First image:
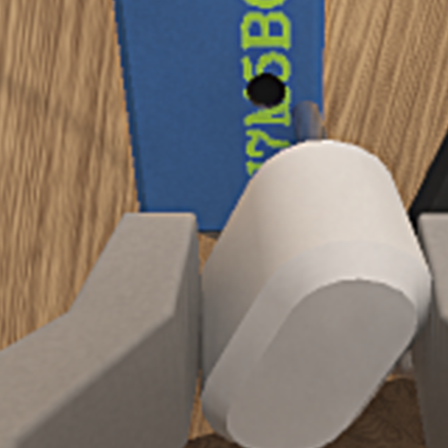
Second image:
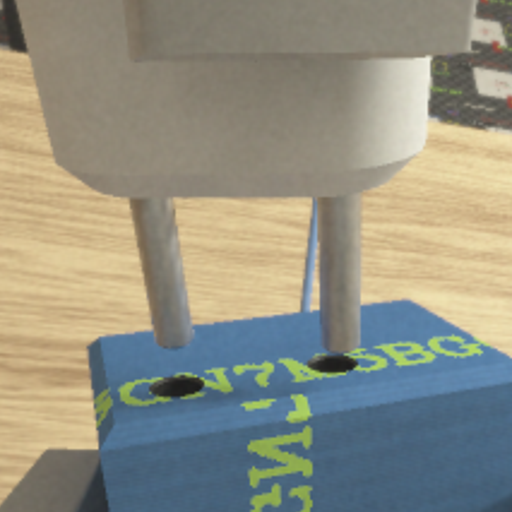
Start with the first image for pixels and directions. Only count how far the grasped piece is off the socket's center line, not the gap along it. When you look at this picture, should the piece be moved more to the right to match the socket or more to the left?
left

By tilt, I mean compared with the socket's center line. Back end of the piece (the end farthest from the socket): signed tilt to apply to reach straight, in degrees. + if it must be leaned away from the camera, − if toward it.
-3.3°

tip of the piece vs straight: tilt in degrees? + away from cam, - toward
-3.3°

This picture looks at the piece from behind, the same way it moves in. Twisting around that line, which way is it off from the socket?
Clockwise.

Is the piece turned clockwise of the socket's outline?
Yes.

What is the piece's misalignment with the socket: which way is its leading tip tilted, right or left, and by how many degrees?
Left, 8.1 degrees

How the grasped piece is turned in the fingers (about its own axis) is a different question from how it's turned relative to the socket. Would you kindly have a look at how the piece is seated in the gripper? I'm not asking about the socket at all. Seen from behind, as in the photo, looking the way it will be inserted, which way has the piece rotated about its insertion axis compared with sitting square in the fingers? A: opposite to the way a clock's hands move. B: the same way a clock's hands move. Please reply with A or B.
B

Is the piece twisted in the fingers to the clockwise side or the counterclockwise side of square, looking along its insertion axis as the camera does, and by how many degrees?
the clockwise side, 26.7 degrees
